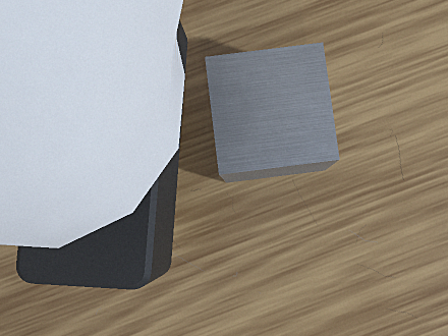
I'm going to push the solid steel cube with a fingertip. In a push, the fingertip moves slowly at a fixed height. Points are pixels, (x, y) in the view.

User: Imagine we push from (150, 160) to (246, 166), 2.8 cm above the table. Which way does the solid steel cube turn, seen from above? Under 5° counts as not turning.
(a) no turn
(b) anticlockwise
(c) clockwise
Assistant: b
